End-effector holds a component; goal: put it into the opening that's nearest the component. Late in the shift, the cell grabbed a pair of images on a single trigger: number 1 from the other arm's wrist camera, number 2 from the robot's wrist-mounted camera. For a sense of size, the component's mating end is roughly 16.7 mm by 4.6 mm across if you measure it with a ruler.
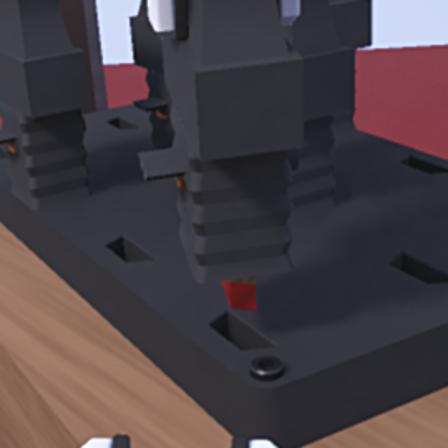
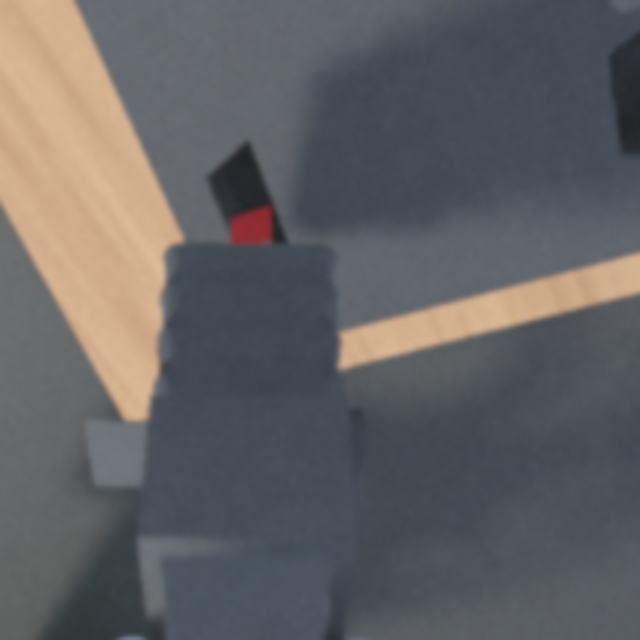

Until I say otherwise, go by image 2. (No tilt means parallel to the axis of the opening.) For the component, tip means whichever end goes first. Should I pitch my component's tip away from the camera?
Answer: Yes.

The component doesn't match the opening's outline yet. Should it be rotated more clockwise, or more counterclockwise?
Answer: It should be rotated more counterclockwise.

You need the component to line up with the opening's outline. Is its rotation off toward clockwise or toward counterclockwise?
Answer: It's off toward clockwise.
